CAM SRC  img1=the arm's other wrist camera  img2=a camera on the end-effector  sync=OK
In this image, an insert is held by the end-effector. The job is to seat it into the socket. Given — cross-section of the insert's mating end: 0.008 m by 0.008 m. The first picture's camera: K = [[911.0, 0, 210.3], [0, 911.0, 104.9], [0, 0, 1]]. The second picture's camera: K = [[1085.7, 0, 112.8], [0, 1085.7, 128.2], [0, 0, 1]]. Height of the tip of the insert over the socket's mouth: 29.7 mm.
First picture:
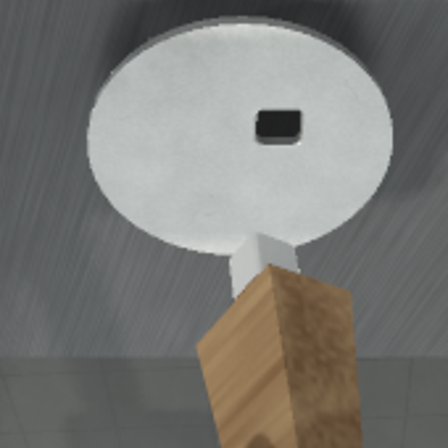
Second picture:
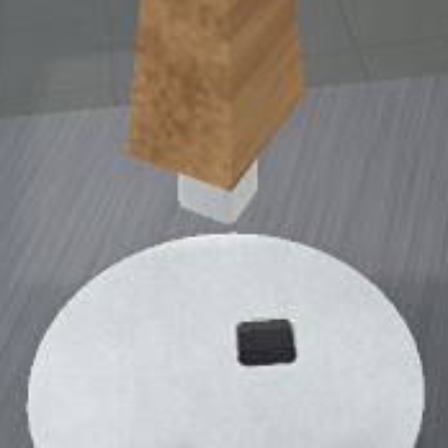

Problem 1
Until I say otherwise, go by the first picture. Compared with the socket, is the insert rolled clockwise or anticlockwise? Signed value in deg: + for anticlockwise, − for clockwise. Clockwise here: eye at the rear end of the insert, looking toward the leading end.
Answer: -30

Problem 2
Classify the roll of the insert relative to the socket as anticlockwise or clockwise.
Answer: Clockwise
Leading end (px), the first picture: [261, 253]
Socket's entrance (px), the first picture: [278, 128]
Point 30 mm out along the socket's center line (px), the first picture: [290, 253]
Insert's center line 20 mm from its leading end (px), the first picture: [279, 363]
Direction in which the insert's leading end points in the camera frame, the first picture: [-0.08, -0.63, 0.78]
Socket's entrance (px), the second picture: [266, 340]
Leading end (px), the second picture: [218, 197]
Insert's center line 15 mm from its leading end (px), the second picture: [217, 106]
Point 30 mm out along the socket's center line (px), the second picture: [252, 191]
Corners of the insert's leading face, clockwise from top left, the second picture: [205, 168], [260, 188], [232, 227], [175, 206]
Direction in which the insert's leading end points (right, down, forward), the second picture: [0.07, 0.76, 0.65]
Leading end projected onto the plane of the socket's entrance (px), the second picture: [235, 344]
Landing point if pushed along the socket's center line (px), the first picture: [254, 129]
